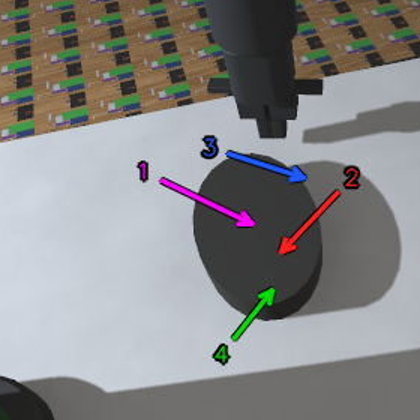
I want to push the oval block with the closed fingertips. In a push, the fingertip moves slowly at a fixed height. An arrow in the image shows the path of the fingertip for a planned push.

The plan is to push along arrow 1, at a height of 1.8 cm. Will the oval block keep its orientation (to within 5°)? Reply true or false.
true

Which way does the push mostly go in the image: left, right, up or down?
right

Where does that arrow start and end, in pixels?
From (162, 180) to (251, 223)
